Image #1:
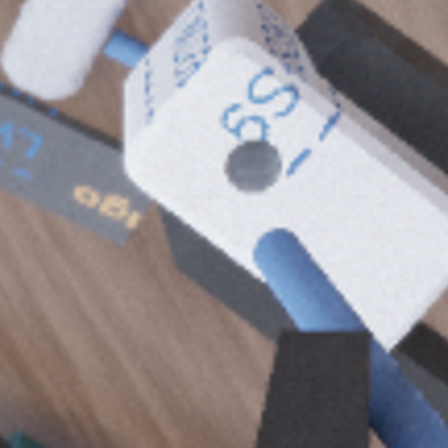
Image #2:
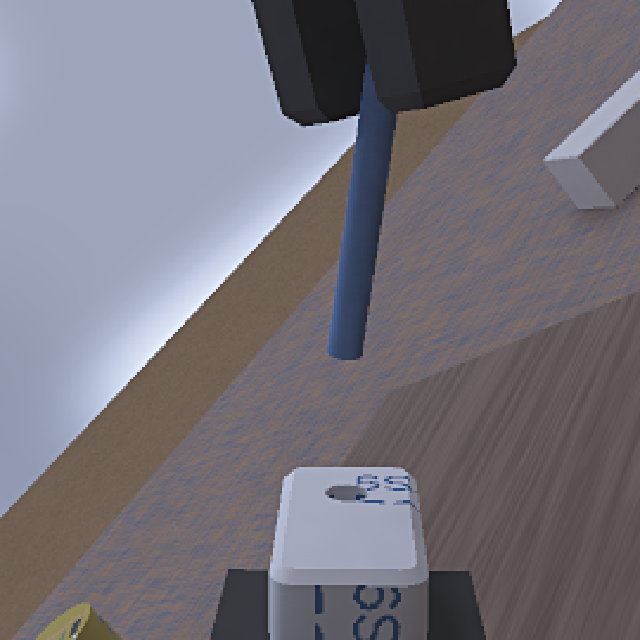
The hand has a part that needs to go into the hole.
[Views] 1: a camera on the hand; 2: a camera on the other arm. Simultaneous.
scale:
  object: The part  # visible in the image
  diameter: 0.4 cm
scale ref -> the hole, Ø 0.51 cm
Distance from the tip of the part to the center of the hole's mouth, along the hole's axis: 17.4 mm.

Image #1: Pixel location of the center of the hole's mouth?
(254, 166)
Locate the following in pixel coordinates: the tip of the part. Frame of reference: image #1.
(276, 251)
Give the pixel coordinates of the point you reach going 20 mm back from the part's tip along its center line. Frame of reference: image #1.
(351, 351)
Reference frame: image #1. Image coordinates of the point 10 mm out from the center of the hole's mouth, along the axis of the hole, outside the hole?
(262, 205)
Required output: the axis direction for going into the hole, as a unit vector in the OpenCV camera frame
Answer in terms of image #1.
[-0.18, -0.17, 0.97]
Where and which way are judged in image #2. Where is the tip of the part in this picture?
(344, 352)
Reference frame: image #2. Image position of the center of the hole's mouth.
(347, 492)
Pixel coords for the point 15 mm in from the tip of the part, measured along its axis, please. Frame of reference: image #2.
(362, 229)
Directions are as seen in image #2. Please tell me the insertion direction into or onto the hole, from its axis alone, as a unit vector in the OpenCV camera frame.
[-0.01, 0.98, 0.21]
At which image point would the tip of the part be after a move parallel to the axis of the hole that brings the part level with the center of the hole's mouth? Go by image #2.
(343, 496)
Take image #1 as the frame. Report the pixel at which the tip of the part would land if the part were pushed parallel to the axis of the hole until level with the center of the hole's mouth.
(262, 179)
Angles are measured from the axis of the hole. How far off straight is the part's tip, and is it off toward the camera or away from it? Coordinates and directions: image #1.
2.7°, toward the camera
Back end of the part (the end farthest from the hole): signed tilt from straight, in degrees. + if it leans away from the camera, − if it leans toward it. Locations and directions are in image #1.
2.7°
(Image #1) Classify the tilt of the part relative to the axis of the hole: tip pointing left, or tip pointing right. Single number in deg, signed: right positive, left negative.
-11.1
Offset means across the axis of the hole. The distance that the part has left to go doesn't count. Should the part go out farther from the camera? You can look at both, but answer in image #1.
No
